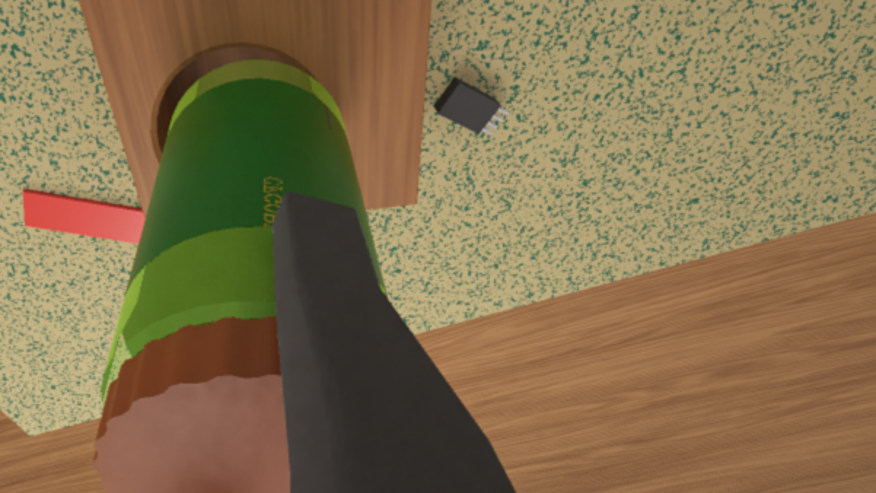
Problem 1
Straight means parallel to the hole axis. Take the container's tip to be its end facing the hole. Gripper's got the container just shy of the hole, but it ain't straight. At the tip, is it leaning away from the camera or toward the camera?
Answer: Toward
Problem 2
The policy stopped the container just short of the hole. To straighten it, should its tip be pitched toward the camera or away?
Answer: Its tip should be pitched away from the camera.
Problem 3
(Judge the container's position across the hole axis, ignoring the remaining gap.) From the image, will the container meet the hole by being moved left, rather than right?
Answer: Yes
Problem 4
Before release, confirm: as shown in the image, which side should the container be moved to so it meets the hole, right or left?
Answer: Left
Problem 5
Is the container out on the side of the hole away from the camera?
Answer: No
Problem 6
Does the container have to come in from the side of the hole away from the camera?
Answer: No
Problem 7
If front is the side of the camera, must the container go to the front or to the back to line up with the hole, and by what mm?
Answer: To the back, 1.4 mm.
